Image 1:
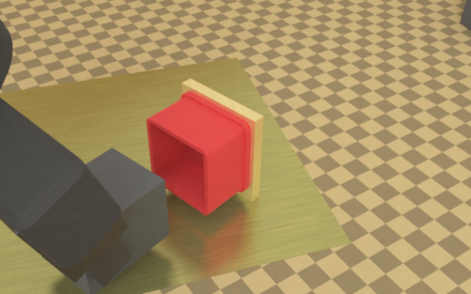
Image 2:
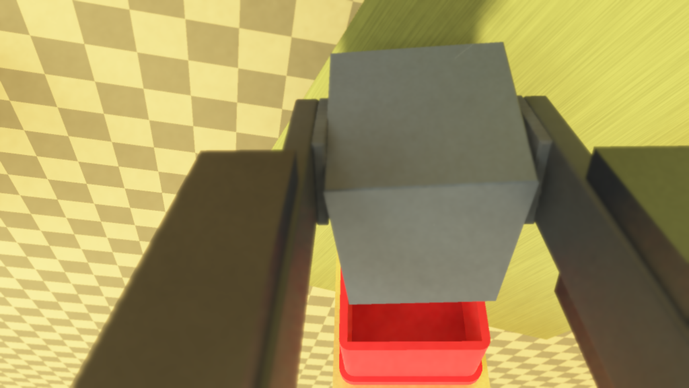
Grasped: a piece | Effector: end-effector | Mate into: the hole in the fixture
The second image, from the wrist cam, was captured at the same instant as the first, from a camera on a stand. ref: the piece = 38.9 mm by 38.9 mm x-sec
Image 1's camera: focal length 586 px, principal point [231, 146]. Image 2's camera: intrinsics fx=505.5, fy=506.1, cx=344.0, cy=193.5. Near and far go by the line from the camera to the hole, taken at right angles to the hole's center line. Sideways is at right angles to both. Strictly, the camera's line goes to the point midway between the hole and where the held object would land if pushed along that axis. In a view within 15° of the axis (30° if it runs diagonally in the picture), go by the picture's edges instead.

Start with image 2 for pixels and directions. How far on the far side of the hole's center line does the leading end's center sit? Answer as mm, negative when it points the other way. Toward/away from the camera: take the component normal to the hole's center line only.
0.6

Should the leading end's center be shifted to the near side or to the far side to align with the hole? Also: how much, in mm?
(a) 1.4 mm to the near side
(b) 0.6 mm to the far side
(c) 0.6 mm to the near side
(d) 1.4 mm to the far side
c

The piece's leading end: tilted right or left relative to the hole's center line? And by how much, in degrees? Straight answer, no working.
Right, 2°

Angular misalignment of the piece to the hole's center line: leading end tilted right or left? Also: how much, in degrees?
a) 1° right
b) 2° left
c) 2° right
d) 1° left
c

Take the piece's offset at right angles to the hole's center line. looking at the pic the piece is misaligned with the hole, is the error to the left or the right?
to the right
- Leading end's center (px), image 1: [141, 190]
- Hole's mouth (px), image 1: [177, 167]
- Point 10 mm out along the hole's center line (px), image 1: [164, 176]
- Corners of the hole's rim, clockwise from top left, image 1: [149, 122], [203, 154], [205, 211], [154, 178]
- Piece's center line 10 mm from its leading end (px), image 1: [127, 201]
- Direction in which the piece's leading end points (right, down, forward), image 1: [0.64, -0.48, 0.60]
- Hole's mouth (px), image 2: [410, 280]
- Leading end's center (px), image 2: [416, 240]
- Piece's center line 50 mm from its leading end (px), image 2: [421, 121]
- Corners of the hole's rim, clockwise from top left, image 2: [348, 227], [465, 225], [482, 341], [347, 341]
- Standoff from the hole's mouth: 25.7 mm
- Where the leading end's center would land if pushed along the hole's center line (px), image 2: [412, 278]
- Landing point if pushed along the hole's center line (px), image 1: [176, 167]
